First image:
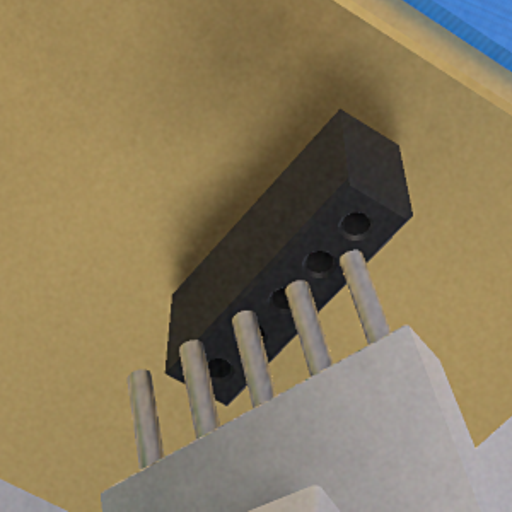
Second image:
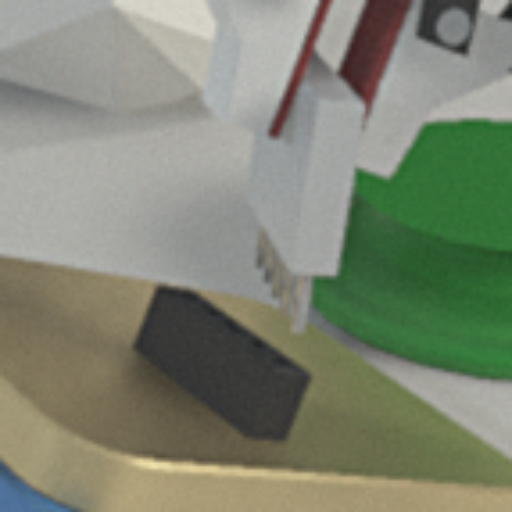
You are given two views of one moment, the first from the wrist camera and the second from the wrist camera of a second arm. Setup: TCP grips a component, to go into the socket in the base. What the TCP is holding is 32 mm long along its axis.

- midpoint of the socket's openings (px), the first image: [284, 301]
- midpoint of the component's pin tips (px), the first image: [244, 318]
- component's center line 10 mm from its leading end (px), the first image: [273, 435]
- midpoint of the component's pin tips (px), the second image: [278, 296]
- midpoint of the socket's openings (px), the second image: [232, 326]
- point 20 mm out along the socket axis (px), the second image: [287, 190]
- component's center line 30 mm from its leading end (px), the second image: [312, 86]
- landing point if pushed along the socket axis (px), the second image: [263, 333]
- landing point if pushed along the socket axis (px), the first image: [244, 268]

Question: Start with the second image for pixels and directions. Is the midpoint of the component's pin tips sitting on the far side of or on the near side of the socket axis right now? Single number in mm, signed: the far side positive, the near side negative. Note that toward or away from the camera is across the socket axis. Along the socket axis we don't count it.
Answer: +3

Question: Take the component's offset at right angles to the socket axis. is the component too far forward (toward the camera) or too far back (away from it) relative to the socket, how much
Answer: too far back, 3 mm

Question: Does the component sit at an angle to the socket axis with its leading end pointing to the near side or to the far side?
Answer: far side

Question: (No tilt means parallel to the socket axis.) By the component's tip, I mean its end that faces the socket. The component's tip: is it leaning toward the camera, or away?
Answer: away

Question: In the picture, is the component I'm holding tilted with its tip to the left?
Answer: No

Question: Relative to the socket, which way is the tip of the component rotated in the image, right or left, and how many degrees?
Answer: Right, 12 degrees

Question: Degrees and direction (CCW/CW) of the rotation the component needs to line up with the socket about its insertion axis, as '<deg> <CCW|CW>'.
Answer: 24 CCW

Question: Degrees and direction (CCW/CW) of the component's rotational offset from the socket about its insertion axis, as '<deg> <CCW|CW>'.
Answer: 24 CW

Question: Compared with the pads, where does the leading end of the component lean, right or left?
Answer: right

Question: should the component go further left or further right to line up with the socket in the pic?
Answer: further left

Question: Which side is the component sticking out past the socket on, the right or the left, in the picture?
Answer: right

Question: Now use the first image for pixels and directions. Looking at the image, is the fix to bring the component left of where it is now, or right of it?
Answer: The fix is to bring it right.
